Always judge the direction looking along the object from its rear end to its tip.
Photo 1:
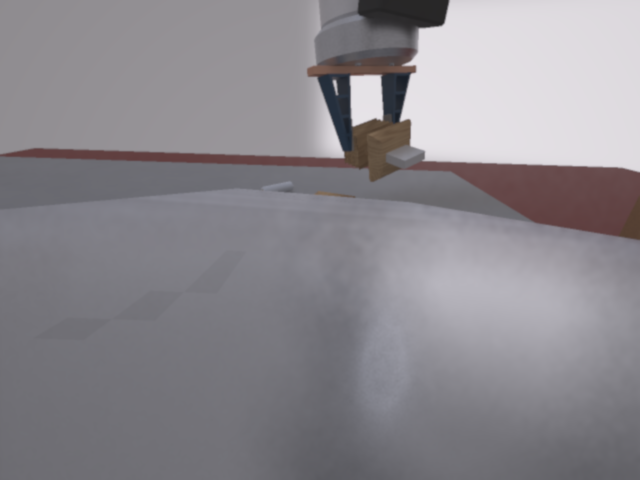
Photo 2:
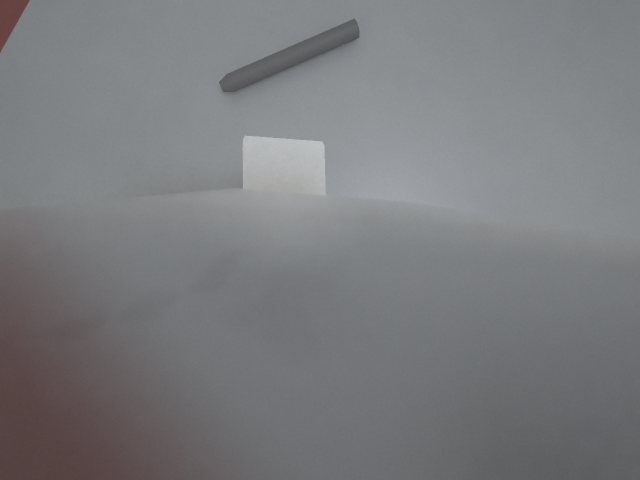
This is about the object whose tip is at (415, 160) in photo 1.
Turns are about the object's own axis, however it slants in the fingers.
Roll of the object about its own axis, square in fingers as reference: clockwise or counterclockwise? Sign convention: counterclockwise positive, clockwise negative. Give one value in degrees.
-11
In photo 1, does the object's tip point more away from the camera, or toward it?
Toward
